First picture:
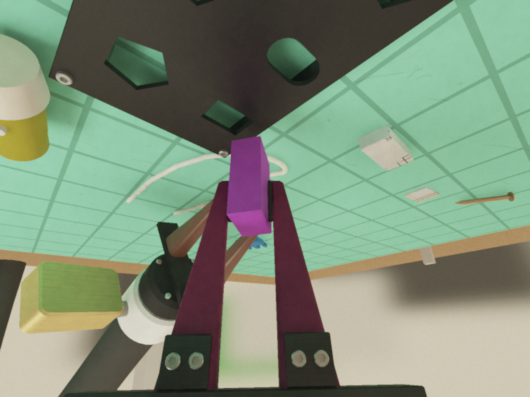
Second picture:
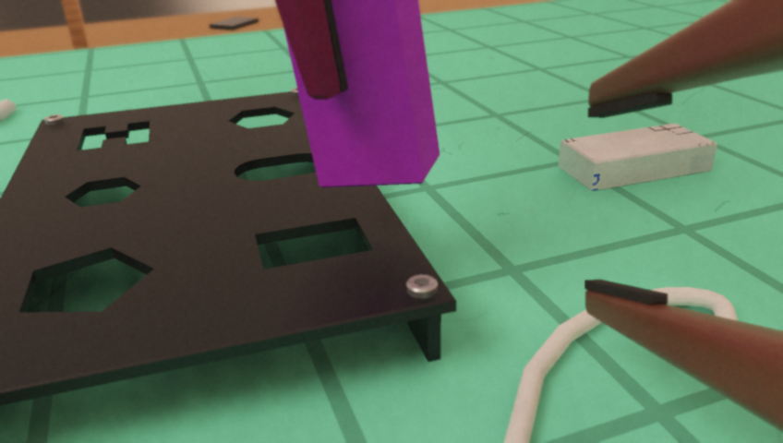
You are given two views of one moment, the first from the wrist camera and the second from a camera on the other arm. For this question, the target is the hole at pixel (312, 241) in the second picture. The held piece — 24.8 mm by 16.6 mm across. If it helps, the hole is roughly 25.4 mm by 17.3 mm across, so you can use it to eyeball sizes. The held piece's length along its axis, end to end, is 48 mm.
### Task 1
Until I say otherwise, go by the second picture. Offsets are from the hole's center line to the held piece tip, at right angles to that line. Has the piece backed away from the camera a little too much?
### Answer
Yes
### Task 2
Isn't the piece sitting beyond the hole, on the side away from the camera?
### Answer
Yes
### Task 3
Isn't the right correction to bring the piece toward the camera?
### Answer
Yes
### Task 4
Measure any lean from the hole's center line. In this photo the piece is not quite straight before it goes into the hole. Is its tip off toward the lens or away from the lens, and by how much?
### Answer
Toward the lens, 3.4°
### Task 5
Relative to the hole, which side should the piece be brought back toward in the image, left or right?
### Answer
Left
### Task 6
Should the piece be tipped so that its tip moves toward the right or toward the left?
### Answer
Its tip should move toward the left.
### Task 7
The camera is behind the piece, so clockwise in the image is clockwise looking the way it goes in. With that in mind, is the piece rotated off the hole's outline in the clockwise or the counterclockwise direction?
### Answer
It's rotated off in the clockwise direction.
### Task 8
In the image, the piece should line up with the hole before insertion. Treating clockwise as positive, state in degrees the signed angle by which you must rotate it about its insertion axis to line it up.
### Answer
-33.3°
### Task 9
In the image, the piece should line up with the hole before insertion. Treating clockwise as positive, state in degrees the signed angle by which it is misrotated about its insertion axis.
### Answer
+33.3°
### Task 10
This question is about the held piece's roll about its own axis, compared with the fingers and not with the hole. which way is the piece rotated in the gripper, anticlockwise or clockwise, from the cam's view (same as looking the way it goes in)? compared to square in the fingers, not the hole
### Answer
anticlockwise
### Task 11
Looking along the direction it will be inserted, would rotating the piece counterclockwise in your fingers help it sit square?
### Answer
No
